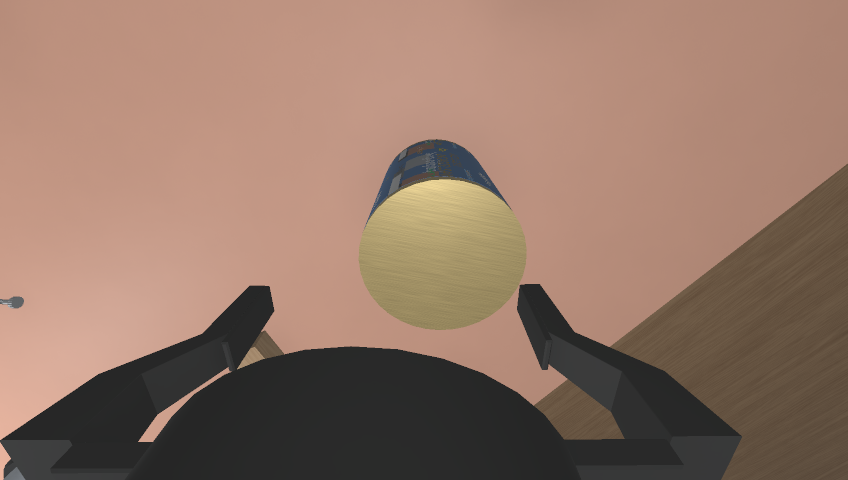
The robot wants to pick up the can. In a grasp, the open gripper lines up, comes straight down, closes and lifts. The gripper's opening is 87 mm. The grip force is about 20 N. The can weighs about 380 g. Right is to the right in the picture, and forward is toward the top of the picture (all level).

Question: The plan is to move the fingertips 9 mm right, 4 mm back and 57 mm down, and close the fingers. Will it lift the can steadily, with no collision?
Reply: No.

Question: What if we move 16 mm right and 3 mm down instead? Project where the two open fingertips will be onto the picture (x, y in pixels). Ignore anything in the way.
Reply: [320, 293] and [560, 292]

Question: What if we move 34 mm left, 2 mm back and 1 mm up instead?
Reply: [175, 303] and [421, 302]

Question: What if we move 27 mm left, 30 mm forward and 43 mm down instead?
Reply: [236, 183] and [438, 182]

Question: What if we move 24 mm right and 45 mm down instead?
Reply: [359, 245] and [545, 244]
